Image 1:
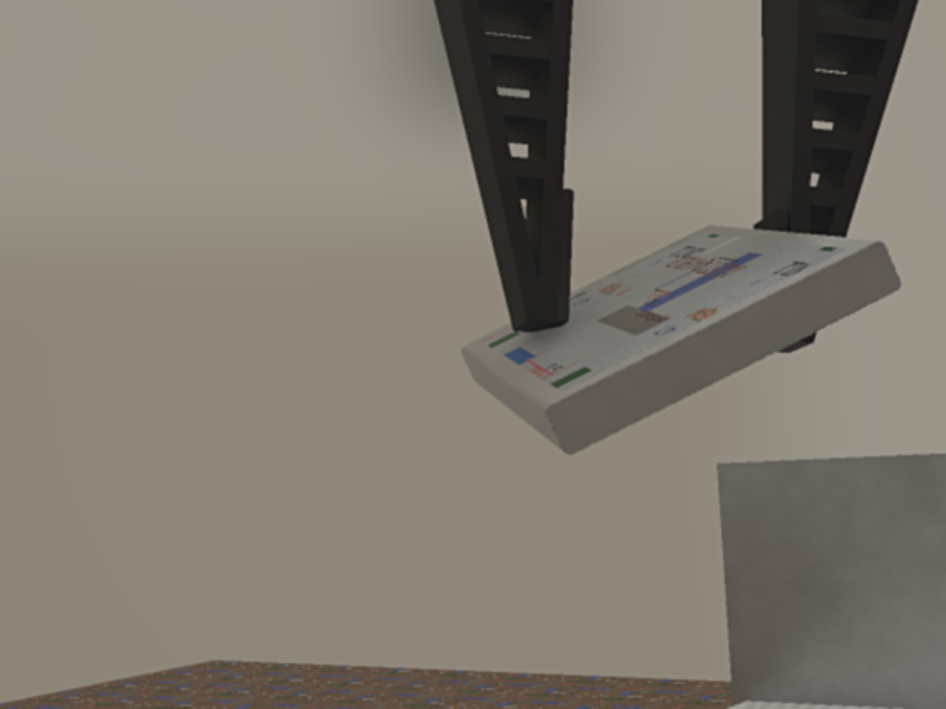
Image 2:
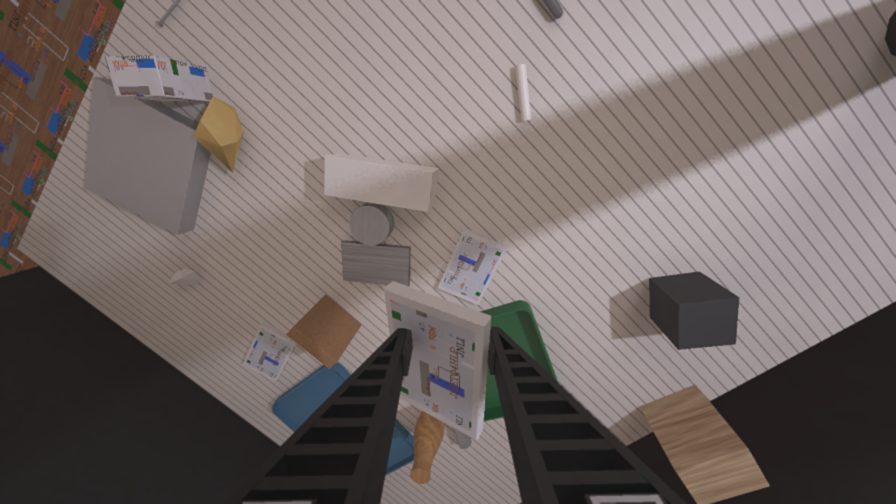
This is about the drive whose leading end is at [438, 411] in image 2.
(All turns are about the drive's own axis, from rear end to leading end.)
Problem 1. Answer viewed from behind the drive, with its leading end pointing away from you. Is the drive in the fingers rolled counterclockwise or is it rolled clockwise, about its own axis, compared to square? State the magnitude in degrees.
Clockwise, 31 degrees
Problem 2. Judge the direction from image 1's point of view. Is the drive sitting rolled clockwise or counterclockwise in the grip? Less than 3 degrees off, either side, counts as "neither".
Counterclockwise
